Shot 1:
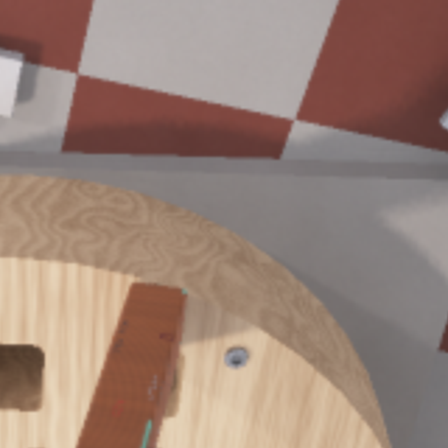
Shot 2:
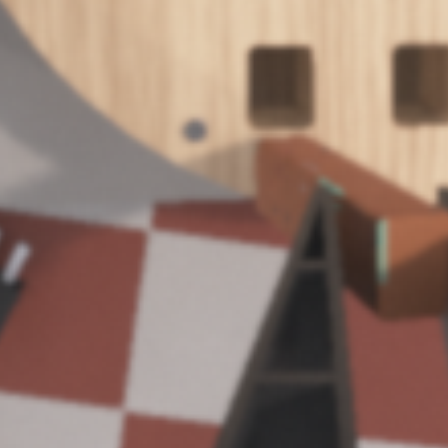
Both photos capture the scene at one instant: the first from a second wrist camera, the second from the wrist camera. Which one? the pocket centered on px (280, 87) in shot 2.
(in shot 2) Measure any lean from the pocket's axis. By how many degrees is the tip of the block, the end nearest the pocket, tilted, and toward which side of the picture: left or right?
9° to the left

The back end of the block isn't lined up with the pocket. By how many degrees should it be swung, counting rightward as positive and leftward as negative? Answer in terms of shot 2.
-9°

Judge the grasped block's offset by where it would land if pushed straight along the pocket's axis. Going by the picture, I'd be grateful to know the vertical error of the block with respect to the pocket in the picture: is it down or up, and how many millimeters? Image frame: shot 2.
Down, 16.6 mm
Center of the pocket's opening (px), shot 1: (149, 384)
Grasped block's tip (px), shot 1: (155, 317)
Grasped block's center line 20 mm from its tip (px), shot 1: (138, 375)
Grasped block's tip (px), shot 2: (283, 172)
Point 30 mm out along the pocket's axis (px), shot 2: (296, 108)
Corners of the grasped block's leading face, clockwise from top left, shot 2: (254, 137), (310, 134), (310, 207), (256, 210)
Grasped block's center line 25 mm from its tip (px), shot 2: (319, 198)
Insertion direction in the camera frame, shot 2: [-0.09, -0.25, 0.96]
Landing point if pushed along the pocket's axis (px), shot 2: (282, 171)
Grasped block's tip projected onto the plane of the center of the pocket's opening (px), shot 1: (155, 315)
